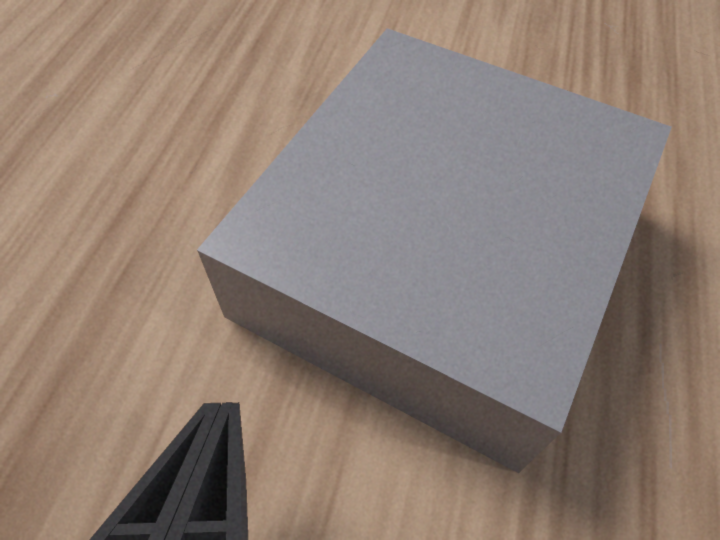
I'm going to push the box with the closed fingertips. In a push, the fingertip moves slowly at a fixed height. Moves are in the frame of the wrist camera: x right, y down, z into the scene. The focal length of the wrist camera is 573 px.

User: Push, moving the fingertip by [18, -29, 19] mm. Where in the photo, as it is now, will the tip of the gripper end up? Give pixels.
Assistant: [334, 273]

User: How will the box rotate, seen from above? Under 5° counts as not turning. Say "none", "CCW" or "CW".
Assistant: CW
